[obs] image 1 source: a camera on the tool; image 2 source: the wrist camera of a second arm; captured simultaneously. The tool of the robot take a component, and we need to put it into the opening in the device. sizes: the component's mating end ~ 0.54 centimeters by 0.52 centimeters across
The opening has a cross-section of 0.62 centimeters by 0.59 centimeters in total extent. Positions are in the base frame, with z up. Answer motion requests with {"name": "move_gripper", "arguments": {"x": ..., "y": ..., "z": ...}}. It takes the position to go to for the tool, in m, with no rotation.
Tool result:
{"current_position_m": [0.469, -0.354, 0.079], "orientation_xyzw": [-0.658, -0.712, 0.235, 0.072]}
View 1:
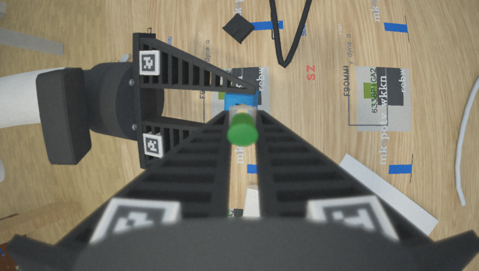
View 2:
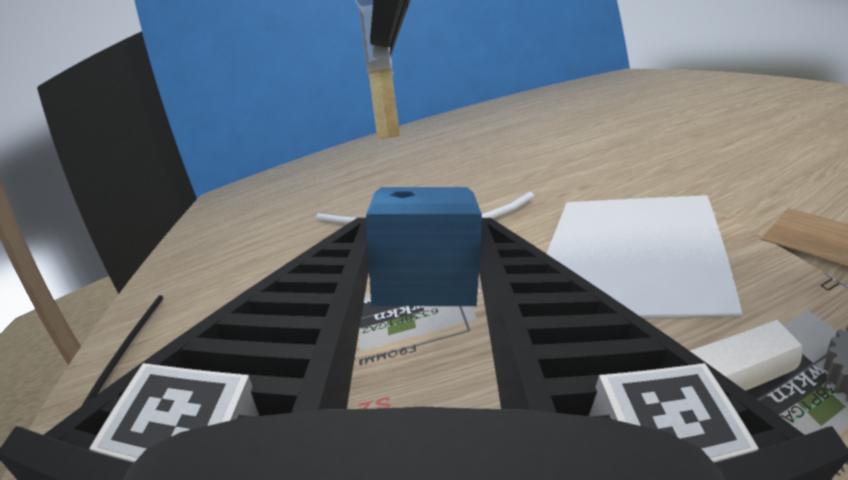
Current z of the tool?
0.079 m
